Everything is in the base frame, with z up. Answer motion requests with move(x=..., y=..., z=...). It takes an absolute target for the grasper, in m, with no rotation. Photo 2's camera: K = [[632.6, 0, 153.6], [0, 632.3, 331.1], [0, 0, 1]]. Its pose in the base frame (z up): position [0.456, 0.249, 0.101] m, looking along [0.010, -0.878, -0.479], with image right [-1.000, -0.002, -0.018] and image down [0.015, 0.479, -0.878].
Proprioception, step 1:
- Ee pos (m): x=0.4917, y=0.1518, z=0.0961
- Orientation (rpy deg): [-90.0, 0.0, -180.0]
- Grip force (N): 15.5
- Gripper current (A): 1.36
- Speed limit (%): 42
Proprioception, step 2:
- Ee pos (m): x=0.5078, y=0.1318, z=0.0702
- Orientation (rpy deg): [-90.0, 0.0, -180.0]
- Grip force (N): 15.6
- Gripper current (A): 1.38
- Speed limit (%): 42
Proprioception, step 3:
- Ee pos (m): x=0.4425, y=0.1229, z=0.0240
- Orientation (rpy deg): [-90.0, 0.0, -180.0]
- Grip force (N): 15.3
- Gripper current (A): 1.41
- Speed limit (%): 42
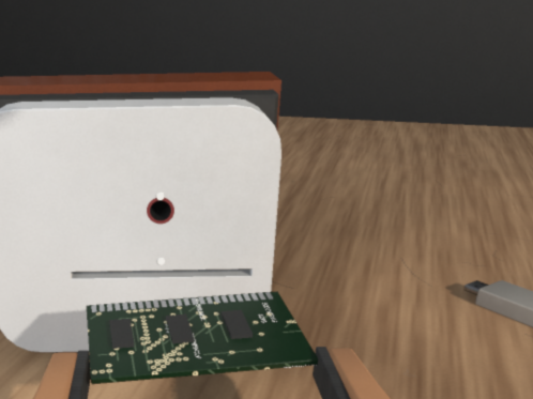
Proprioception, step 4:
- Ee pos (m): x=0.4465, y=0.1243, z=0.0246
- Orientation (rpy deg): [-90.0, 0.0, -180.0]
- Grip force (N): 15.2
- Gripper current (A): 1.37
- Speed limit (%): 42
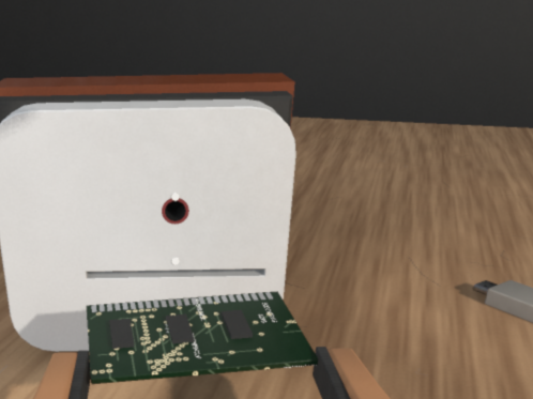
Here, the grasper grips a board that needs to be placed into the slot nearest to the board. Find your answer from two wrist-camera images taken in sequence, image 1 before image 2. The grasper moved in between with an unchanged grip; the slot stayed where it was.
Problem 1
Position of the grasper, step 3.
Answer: x=0.4425, y=0.1229, z=0.0240
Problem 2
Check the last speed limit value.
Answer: 42%
